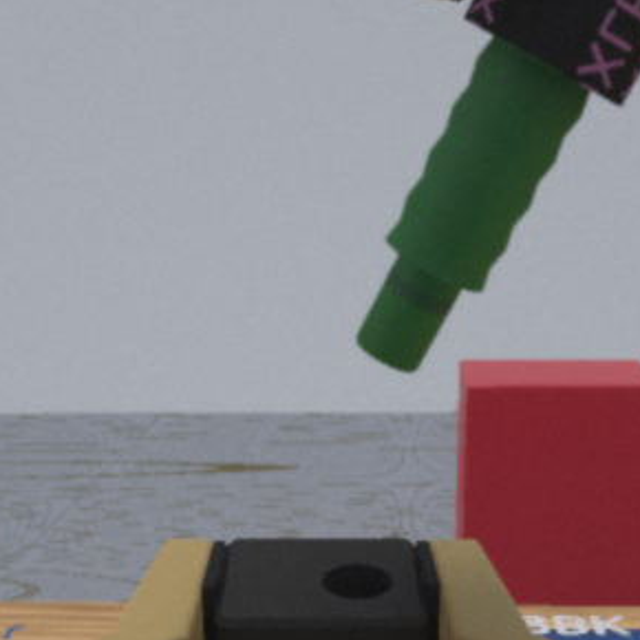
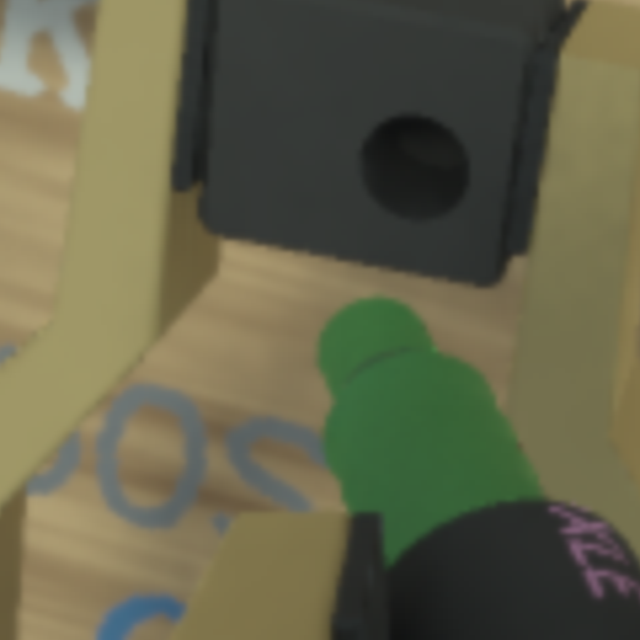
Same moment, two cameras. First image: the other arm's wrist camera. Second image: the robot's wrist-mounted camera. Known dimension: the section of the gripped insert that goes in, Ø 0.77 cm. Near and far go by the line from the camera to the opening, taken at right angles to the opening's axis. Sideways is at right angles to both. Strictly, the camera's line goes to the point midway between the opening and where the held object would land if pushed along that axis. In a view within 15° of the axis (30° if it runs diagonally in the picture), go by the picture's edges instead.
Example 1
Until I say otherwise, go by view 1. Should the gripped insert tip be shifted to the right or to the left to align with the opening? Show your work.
Leading end at (385,354), opening at (357,581)
Gap along the axis ≈ 29.0 mm
Pushed straight in, it lands at (379,583)
Its miss has a component of 22.4 px to the right
Scale that way ≈ 8.14 px/mm
Offset = 22.4 / 8.14 = 2.8 mm
Final answer: left
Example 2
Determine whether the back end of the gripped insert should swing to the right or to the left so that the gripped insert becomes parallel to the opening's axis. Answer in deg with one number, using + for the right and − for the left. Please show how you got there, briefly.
Leading end at (385,354)
30 mm back along its center line: (528,88)
If it were straight, that would be at (394,53)
The difference has a component of 136.3 px to the right
At about 10.35 px/mm, that's 136.3 / 10.35 = 13.2 mm
Its back end leans asin(13.2 / 30) = 26° that way, so its leading end points to the left
Final answer: -26
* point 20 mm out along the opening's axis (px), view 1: (359,429)
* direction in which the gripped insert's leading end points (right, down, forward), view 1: [-0.44, 0.78, 0.45]
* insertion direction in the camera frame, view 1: [0.00, 0.88, 0.47]
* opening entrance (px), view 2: (414,168)
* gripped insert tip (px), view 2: (370,344)
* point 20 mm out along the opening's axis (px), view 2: (359,275)
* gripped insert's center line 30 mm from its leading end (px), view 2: (491,599)
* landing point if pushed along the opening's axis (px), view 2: (448,180)
